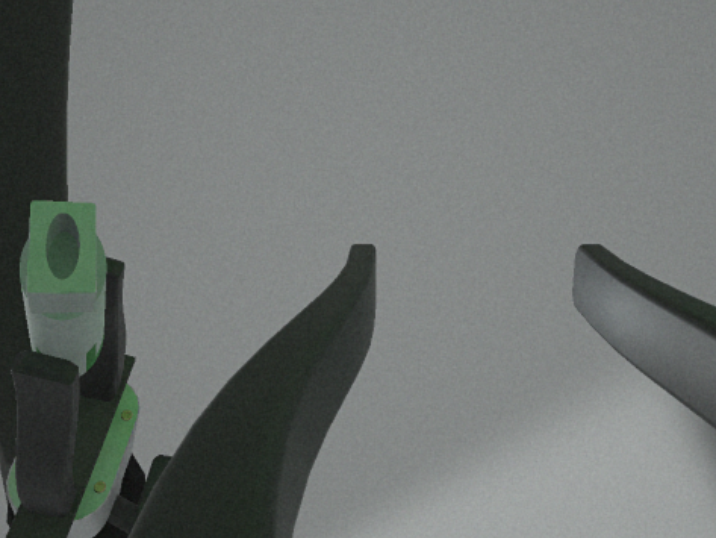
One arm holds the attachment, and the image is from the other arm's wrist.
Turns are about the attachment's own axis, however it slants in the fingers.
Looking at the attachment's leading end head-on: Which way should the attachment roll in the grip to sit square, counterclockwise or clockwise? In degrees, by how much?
Clockwise, 20 degrees

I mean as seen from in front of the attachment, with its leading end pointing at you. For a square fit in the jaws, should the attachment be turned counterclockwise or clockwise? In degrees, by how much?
Clockwise, 20 degrees
